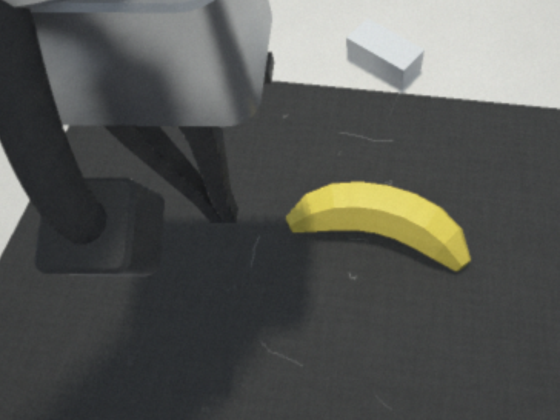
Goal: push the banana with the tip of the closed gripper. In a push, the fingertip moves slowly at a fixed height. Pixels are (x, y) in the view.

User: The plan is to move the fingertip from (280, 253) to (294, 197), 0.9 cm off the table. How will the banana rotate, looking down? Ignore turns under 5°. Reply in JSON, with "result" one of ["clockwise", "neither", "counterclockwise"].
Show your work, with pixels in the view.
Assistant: In the view, it goes mostly up.
The center of mass is at (380, 216).
The push's line passes left of the center of mass.
Pushing up, left of the center of mass, turns it clockwise.
Answer: {"result": "clockwise"}
